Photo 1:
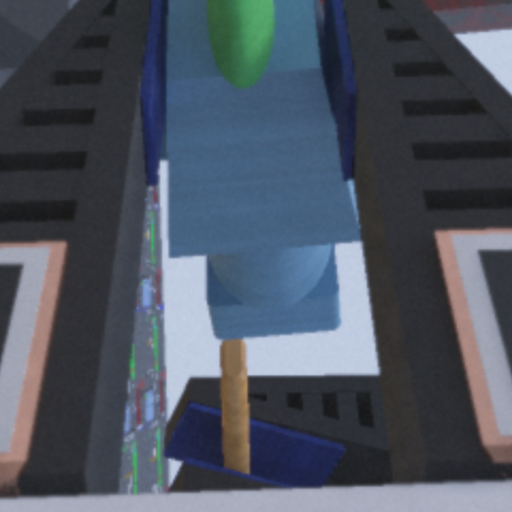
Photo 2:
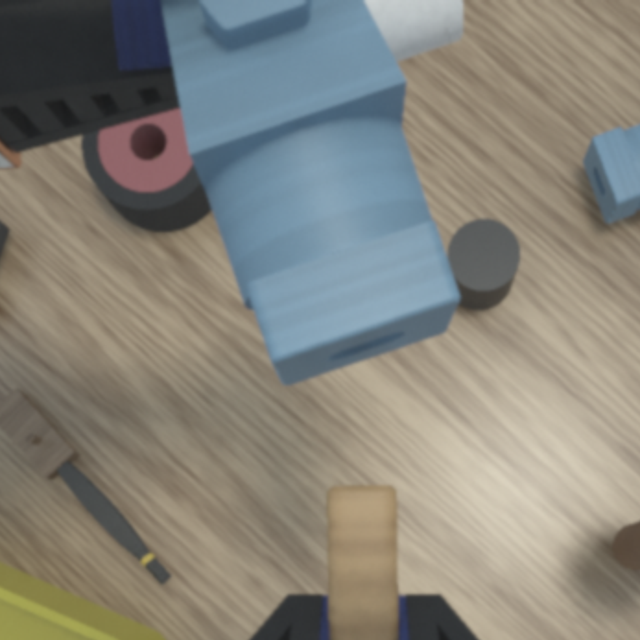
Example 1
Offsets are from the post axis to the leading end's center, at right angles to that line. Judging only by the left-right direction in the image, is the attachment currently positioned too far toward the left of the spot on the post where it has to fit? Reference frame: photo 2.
No

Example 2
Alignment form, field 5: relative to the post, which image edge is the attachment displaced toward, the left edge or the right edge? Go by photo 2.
Right edge

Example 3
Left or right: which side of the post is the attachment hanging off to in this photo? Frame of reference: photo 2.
right

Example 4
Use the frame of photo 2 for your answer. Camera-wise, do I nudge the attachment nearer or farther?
farther

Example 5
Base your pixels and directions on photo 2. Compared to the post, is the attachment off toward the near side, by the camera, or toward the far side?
Toward the near side, 5.4 mm.

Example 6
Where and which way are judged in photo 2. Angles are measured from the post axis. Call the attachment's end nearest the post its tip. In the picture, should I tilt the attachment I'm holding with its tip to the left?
Yes

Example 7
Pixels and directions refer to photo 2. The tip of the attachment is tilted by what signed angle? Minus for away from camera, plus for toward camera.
+4°

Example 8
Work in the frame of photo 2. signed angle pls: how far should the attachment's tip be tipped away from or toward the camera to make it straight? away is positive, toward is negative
+4°
